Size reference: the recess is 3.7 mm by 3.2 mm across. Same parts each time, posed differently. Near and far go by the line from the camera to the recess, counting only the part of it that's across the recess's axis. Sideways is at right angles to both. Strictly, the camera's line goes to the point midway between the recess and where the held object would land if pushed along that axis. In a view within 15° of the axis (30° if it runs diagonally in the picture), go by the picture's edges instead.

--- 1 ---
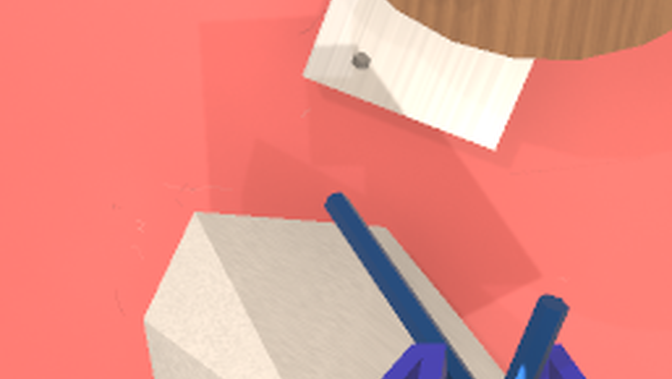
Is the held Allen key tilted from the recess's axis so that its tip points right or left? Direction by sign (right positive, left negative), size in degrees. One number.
-30

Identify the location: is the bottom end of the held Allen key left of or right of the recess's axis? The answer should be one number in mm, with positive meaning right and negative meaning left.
+4.0

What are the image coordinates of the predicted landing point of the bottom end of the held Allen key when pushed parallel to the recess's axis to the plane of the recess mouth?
(387, 53)

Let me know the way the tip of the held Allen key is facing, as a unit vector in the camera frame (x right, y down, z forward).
[-0.47, -0.42, 0.77]

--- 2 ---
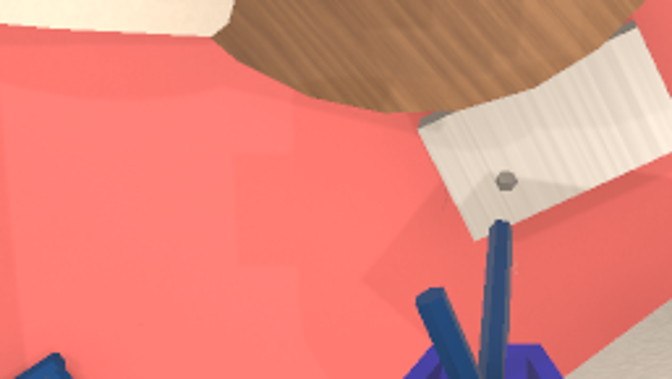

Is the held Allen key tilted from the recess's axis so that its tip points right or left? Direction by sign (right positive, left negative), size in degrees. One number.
0

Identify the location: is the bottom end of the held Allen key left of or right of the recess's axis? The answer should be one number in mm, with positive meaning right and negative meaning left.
-0.4

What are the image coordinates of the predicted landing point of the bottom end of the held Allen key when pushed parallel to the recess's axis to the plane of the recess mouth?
(504, 175)

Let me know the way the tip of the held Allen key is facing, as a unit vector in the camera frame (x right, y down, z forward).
[0.00, -0.30, 0.95]
